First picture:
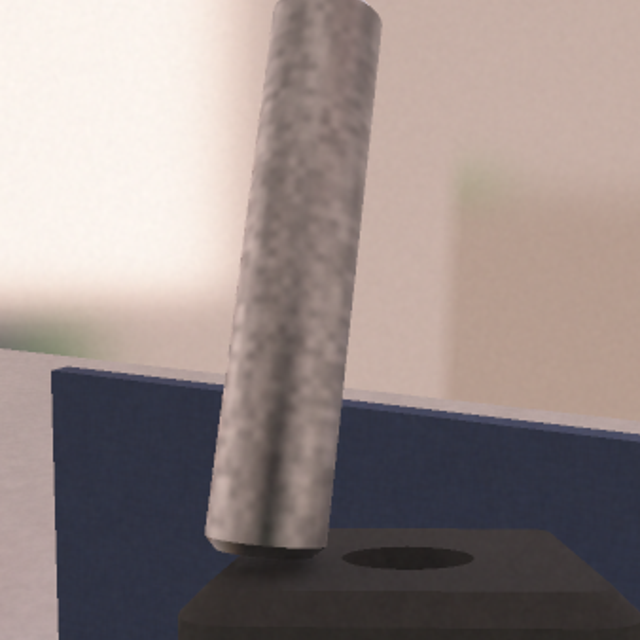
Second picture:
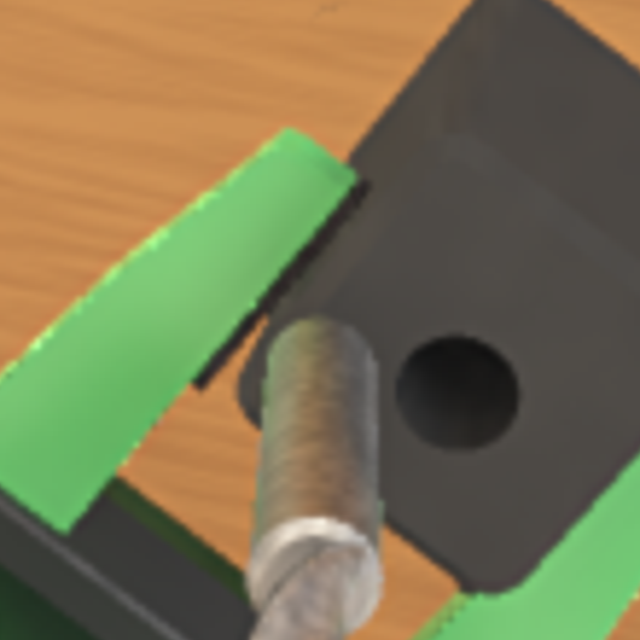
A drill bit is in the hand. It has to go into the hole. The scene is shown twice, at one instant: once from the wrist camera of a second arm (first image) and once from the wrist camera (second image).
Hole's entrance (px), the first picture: (407, 557)
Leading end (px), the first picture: (264, 552)
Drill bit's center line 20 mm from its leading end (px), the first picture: (301, 244)
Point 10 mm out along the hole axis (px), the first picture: (407, 407)
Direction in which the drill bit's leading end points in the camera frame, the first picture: [-0.10, 0.98, -0.16]
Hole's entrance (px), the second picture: (457, 393)
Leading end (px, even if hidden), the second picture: (320, 364)
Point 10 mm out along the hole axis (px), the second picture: (446, 444)
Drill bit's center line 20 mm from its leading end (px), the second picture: (317, 471)
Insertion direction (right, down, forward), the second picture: [0.19, -0.25, 0.95]
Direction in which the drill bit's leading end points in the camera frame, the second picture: [0.07, -0.26, 0.96]
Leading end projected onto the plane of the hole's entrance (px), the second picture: (322, 360)
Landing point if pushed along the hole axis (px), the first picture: (264, 568)
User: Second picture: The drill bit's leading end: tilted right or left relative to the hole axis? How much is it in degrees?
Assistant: 7 degrees left
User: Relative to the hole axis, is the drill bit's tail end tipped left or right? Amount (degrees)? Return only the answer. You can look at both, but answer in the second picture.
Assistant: 7 degrees right
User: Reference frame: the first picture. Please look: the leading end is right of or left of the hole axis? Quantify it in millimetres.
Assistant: 9.3 mm left
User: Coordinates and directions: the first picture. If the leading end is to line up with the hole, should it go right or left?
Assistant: Right
